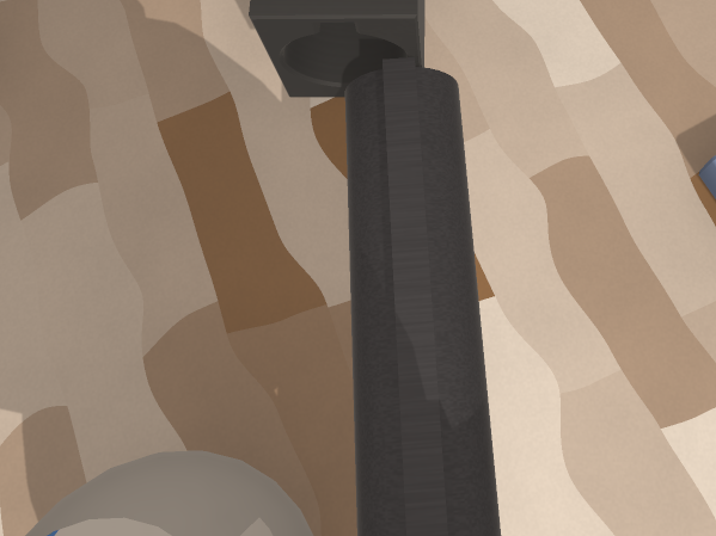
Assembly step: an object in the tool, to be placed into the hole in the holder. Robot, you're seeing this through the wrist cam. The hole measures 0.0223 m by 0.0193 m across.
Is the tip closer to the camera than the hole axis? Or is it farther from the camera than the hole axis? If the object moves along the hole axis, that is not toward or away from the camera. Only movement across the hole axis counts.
Farther
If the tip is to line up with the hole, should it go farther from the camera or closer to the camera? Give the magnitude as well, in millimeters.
Closer, 8.9 mm
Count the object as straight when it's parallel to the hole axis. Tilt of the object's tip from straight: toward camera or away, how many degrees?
Away, 2°
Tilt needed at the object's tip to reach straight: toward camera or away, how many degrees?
Toward, 2°
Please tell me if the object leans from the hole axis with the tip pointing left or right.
Left
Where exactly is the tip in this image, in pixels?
(402, 91)
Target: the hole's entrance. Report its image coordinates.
(345, 62)
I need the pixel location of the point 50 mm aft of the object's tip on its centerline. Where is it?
(422, 418)
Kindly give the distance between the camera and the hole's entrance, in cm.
12.3 cm
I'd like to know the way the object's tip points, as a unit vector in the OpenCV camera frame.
[-0.08, -0.90, 0.42]
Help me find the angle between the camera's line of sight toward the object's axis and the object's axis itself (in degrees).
66 degrees
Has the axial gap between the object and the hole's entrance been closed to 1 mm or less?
Yes
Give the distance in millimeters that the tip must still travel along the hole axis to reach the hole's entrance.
0.9 mm
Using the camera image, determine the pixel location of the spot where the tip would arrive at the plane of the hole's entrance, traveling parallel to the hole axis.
(402, 86)
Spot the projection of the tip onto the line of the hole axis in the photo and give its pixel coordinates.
(345, 67)
